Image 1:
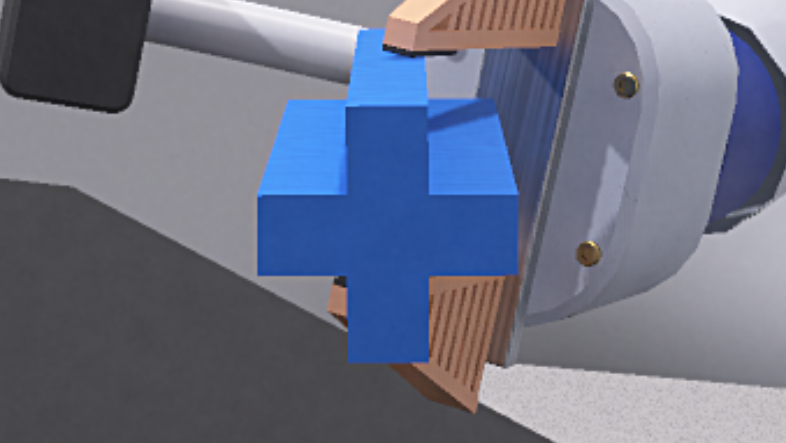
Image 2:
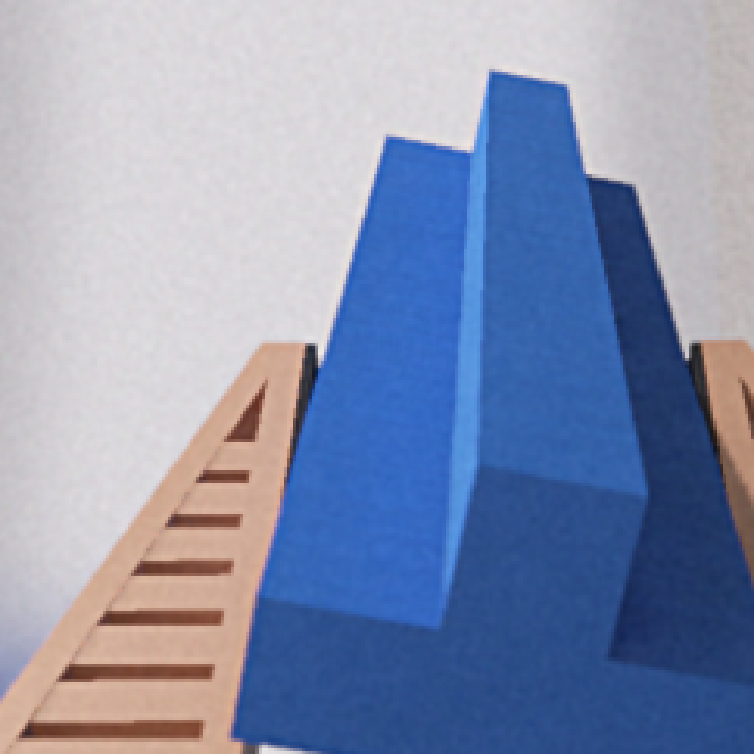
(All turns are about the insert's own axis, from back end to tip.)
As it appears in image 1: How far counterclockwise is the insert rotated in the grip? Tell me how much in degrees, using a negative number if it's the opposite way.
+12

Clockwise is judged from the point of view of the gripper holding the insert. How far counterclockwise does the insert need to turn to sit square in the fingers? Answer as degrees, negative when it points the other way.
+12

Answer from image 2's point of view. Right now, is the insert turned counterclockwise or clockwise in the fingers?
clockwise
